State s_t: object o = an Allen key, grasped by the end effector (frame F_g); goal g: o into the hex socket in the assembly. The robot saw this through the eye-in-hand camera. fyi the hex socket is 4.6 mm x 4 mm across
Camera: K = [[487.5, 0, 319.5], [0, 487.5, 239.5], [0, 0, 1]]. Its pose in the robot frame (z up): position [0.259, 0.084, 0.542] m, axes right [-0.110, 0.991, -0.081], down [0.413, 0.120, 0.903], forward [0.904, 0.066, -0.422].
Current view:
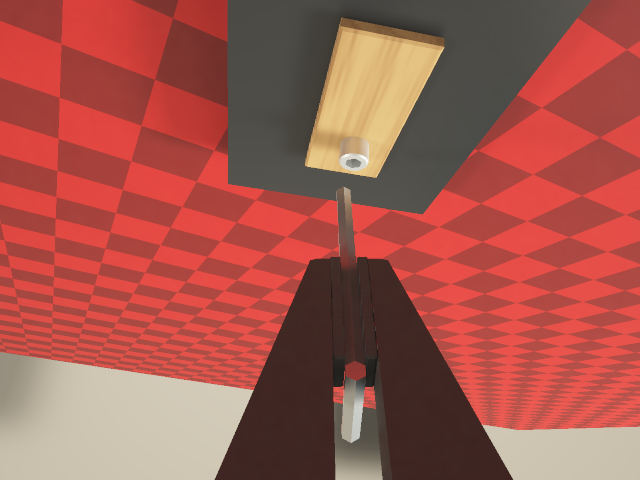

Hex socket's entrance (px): (353, 163)
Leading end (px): (343, 192)
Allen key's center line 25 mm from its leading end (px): (347, 257)
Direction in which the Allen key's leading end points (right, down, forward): [0.00, -0.65, 0.76]
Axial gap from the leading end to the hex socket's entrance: 8.4 mm
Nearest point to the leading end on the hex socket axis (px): (351, 190)

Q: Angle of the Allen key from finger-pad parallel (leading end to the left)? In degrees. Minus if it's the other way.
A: 0

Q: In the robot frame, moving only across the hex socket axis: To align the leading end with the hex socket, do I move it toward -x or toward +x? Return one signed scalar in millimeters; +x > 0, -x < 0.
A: -1.5

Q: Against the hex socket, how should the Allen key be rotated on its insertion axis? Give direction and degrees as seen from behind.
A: Clockwise 11°

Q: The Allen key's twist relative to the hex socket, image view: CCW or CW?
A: CCW

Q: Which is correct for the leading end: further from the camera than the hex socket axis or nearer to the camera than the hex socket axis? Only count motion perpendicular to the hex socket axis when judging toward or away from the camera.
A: Further

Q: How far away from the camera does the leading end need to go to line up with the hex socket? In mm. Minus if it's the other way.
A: -1.3

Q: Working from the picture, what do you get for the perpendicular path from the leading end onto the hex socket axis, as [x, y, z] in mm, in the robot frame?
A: [-1.5, 1.9, 0.0]

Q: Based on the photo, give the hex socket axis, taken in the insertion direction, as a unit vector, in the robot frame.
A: [0.00, 0.00, -1.00]

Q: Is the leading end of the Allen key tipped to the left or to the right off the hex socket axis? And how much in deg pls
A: 5° left

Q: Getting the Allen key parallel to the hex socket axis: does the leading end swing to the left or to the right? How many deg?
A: 5° right

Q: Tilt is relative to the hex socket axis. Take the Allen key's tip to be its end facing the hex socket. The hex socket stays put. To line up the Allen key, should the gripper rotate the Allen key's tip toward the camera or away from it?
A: Rotate the tip 24° toward the camera.
